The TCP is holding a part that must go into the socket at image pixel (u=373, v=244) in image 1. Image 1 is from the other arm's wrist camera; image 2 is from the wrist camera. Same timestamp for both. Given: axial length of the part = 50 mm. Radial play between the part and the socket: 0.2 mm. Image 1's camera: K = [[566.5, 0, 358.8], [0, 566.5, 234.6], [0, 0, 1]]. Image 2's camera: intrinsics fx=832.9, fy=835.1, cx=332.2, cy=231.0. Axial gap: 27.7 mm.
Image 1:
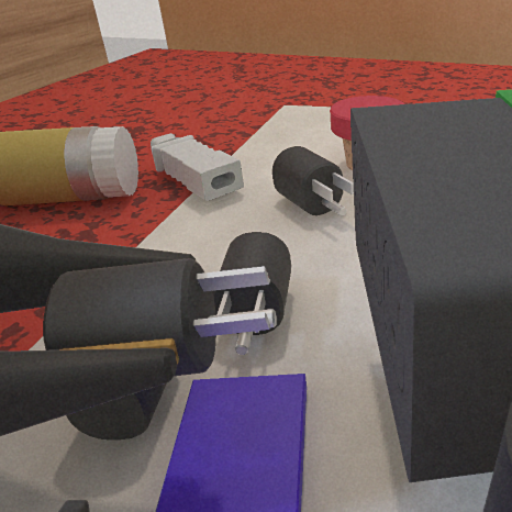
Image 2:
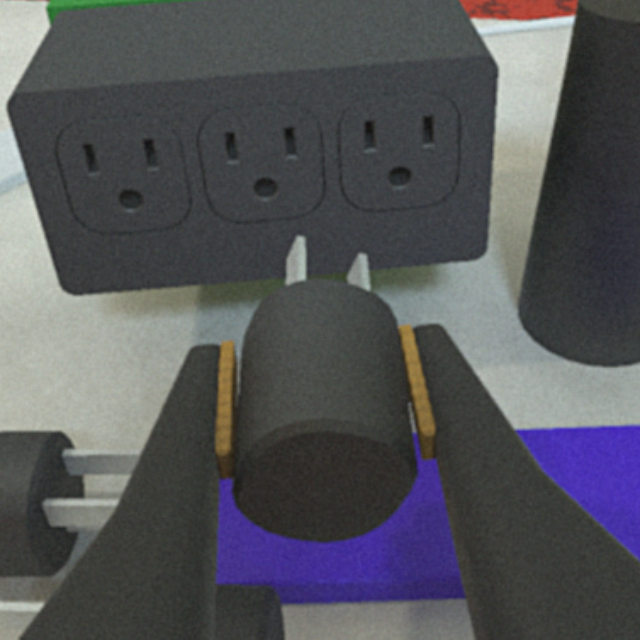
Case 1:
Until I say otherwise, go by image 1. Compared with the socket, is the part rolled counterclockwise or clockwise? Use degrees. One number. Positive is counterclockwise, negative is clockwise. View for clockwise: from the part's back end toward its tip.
-24
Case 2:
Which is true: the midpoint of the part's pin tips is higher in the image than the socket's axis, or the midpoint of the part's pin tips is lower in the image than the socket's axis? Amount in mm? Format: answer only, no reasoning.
Lower, 13.7 mm
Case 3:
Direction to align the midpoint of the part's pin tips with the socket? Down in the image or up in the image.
Up
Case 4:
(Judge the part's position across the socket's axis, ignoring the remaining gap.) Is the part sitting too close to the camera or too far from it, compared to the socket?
Too close
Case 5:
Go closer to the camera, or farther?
Farther.
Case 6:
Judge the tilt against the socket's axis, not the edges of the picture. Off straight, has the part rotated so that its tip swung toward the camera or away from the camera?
Toward the camera
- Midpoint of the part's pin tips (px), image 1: [271, 307]
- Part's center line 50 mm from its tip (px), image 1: [72, 329]
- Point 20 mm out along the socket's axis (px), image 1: [297, 250]
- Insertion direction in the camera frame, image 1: [0.99, -0.09, 0.09]
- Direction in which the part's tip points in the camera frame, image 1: [0.99, -0.11, 0.03]
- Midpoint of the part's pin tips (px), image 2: [317, 275]
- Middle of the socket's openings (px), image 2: [262, 166]
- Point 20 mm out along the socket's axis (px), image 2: [263, 216]
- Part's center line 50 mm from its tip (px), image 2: [324, 490]
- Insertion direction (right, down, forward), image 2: [-0.07, -0.56, 0.82]
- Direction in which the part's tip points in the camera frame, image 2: [-0.04, -0.60, 0.80]
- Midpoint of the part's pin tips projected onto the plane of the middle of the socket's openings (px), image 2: [310, 201]
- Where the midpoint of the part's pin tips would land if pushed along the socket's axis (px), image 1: [379, 296]
